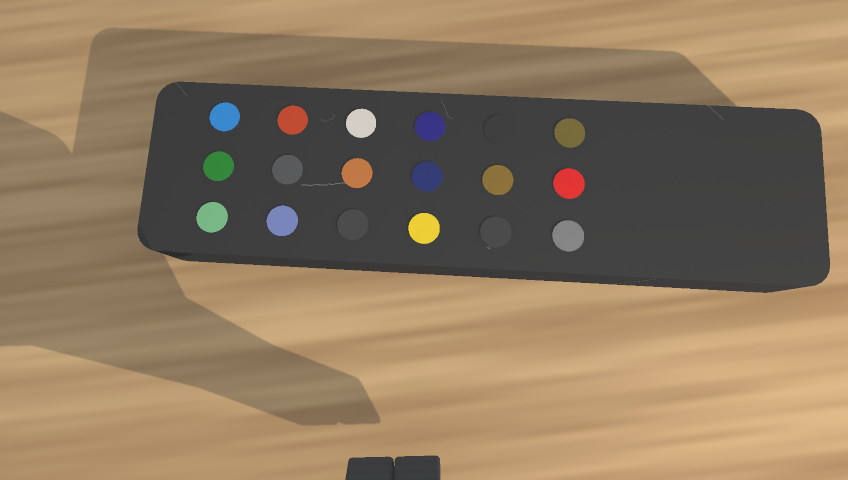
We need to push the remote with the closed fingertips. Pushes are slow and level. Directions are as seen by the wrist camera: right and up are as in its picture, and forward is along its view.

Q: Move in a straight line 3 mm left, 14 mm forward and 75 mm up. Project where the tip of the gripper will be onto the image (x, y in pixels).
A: (385, 132)

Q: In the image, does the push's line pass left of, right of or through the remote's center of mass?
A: Left of it

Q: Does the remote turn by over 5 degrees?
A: Yes.

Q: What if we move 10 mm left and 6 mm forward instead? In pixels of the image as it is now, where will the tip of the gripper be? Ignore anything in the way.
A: (354, 457)
